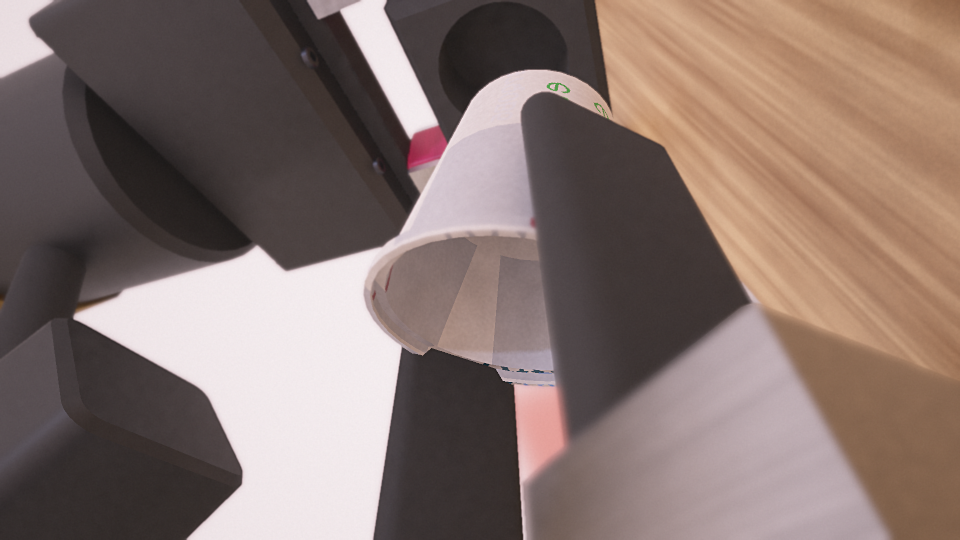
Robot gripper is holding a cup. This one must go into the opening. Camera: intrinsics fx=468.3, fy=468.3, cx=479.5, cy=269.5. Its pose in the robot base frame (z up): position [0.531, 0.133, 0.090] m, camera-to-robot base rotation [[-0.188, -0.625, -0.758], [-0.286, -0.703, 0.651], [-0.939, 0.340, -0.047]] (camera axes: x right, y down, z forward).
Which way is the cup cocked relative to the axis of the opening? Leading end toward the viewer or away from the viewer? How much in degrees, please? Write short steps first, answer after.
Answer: If it were straight, the cup would be seen about 36° from end-on
It's seen about 40° from end-on
Its back end leans 40 - 36 = 4° away from the viewer, so its leading end points toward the viewer
Answer: 4 deg toward

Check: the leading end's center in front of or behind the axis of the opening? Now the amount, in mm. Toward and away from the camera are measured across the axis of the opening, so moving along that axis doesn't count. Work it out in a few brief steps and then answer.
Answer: Leading end at (536, 139), opening at (503, 71)
Gap along the axis ≈ 31.6 mm
Pushed straight in, it lands at (534, 55)
Its miss has a component of 15.1 px toward the viewer
Scale that way ≈ 4.19 px/mm
Offset = 15.1 / 4.19 = 3.6 mm
Answer: 3.6 mm in front

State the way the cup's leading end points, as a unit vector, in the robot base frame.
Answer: [0.06, 0.89, -0.45]

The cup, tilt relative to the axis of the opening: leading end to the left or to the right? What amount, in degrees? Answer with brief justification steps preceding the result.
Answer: Leading end at (536, 139)
30 mm back along its center line: (520, 270)
If it were straight, that would be at (540, 263)
The difference has a component of 19.5 px to the left
At about 6.8 px/mm, that's 19.5 / 6.8 = 2.9 mm
Its back end leans asin(2.9 / 30) = 6° that way, so its leading end points to the right
Answer: 6 deg right

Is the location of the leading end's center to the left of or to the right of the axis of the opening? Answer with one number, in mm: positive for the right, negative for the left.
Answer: +7.2

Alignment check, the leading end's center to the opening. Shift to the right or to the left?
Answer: left

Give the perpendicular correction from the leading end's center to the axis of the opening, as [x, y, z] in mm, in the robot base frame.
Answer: [-2.5, 2.7, 7.2]

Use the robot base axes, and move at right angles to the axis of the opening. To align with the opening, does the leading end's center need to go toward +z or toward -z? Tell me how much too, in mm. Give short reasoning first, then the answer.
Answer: Move to the right ≈ -7.2 mm, along [-0.14, -0.35, -0.93]
Move away from the viewer ≈ 3.6 mm, along [-0.99, 0.05, 0.13]
z: -7.2 × -0.93 + 3.6 × 0.13 = 7.2 mm
Answer: 7.2 mm +z

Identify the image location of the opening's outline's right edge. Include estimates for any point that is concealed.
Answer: (569, 70)

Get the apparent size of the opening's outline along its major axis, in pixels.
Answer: 131

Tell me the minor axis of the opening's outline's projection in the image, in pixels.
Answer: 125

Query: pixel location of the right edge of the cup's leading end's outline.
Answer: (614, 143)

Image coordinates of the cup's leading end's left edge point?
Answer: (462, 134)

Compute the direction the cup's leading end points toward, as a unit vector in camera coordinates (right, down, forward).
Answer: [0.15, -0.81, 0.56]
